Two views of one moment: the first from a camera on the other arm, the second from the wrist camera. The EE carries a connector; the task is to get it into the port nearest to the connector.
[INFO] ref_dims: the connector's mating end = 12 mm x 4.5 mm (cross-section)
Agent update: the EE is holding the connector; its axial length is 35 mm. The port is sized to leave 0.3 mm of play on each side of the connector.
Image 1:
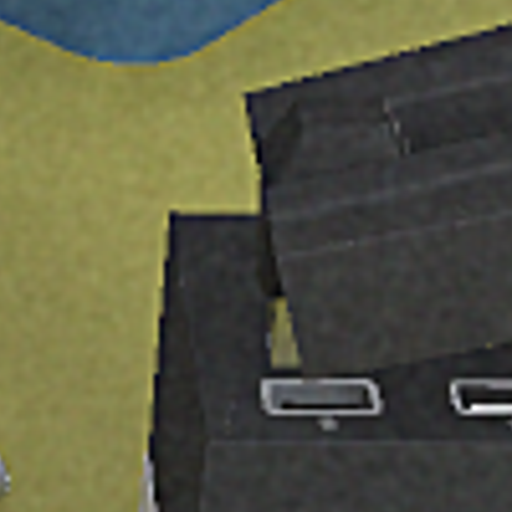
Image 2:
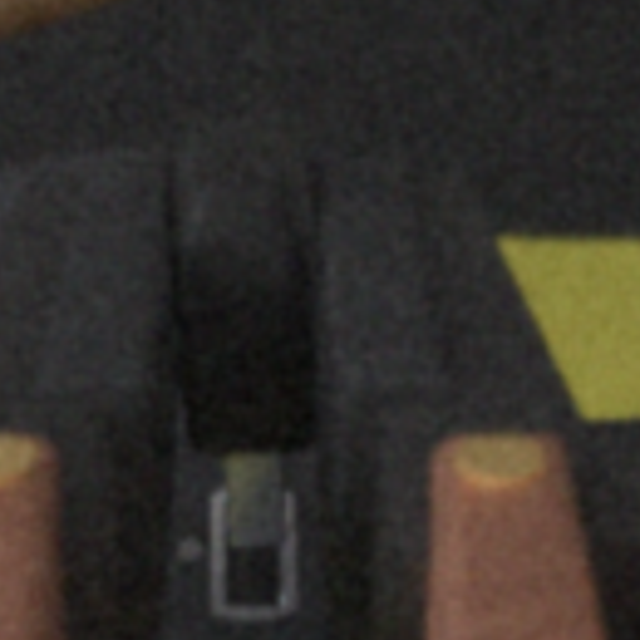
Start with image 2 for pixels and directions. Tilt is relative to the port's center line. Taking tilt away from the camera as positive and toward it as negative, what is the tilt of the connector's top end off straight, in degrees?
+2°
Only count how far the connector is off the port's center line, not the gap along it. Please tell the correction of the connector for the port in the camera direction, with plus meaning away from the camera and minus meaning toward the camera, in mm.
-1.0 mm
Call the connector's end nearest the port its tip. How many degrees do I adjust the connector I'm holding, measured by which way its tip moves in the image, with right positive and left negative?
-2°
